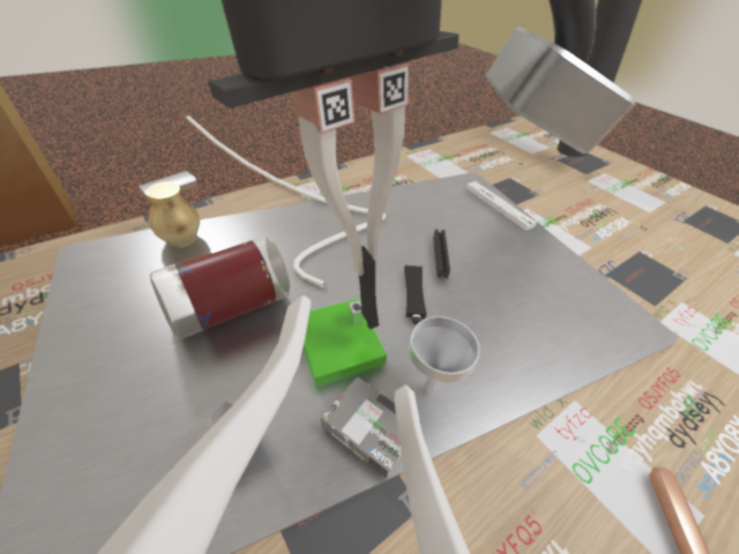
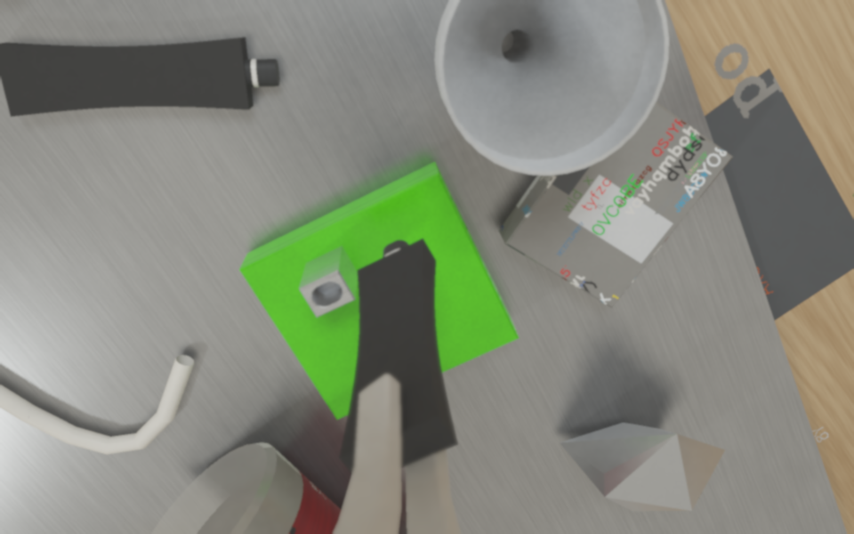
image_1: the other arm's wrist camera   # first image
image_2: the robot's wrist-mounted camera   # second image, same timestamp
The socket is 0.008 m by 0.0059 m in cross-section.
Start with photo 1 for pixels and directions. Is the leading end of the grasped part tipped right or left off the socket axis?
Right
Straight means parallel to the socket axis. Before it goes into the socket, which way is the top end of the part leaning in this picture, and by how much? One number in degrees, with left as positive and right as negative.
7°
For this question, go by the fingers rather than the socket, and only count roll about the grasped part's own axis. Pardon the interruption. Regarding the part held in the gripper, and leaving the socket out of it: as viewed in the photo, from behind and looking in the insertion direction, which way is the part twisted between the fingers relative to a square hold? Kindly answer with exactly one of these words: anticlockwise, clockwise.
clockwise
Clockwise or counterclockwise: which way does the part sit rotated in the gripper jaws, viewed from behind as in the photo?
Clockwise
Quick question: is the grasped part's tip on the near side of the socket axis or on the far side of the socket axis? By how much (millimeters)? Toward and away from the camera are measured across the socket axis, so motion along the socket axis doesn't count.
Near side, 18 mm
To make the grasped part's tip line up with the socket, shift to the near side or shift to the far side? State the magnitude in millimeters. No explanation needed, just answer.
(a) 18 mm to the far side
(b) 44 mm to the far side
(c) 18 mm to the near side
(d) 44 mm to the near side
a
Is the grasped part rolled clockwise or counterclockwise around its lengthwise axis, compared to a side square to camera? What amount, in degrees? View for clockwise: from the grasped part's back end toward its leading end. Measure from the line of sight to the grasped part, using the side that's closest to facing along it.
Can't tell exactly from this view: somewhere between 1° clockwise and 38° counterclockwise. A closer look or another angle would help.
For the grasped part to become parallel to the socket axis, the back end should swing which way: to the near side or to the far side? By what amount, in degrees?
Near side, 1°
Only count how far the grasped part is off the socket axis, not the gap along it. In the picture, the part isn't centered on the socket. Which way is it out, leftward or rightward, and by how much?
Rightward, 12 mm
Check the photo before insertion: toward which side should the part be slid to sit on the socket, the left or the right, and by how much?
The left, 12 mm
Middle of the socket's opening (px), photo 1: (356, 306)
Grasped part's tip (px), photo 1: (370, 326)
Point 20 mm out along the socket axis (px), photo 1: (357, 289)
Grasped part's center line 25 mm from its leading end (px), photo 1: (368, 303)
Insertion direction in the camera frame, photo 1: [-0.06, 0.71, 0.70]
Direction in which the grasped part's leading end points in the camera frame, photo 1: [0.06, 0.73, 0.68]
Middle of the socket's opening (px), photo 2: (327, 294)
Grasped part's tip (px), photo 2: (396, 249)
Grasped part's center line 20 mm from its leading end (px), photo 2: (396, 291)
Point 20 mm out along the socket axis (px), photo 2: (320, 331)
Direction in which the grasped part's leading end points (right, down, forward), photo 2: [-0.04, -0.49, 0.87]
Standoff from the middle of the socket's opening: 0 mm
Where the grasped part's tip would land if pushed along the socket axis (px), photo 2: (396, 249)
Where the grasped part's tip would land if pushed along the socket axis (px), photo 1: (370, 326)
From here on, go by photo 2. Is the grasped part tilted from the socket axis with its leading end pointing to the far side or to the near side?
Near side
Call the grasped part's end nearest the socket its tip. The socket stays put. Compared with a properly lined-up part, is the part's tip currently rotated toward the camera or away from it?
The tip is rotated 7° toward the camera.
